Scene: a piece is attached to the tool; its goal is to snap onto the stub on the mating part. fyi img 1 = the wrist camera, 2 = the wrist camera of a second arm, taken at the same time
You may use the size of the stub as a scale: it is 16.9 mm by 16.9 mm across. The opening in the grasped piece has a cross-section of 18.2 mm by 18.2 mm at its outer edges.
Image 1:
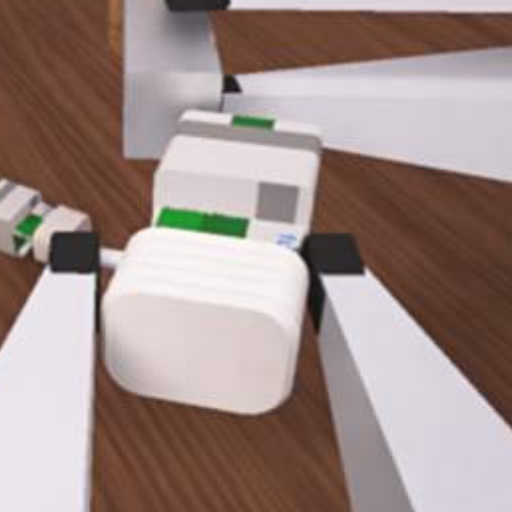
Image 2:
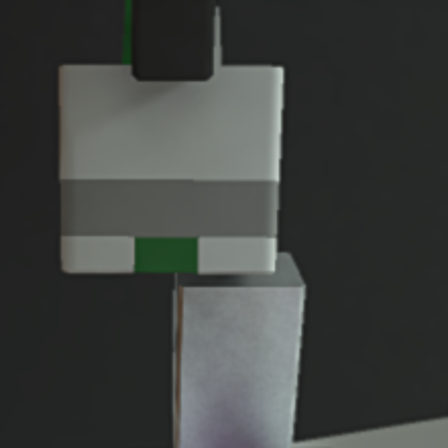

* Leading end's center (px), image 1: (246, 179)
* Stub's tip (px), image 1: (171, 116)
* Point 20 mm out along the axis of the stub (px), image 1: (177, 173)
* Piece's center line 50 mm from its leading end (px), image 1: (194, 353)
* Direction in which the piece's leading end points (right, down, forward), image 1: [0.26, -0.55, 0.79]
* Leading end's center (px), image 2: (165, 269)
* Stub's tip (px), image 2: (236, 268)
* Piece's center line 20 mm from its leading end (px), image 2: (168, 100)
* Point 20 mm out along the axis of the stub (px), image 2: (244, 117)
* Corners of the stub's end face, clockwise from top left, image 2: (175, 252), (289, 252), (306, 286), (178, 286)
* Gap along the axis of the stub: 3.8 mm
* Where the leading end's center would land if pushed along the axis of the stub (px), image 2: (165, 299)
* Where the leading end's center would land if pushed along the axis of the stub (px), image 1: (244, 168)
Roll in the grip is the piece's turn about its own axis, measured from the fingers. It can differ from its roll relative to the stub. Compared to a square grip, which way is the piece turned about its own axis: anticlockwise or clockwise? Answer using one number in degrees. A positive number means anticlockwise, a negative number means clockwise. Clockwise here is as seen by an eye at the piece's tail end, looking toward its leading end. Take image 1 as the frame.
0
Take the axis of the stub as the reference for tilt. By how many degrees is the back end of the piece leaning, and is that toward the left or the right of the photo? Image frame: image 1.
14°, toward the left.
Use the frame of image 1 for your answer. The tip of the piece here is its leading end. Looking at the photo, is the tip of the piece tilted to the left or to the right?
To the right.
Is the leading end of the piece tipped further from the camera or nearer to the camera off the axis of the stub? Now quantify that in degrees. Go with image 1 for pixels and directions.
Further, 3 degrees
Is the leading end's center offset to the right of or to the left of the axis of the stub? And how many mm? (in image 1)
Right, 11.3 mm
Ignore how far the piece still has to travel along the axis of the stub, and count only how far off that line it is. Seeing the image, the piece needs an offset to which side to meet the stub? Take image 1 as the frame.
The left
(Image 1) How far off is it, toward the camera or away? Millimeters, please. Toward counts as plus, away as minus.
-12.8 mm
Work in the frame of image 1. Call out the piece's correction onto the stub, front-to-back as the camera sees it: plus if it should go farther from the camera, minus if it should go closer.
-12.8 mm
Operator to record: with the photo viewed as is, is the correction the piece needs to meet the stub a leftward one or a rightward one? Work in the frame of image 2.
Rightward
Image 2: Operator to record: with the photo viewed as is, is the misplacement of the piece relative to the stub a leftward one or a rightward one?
Leftward
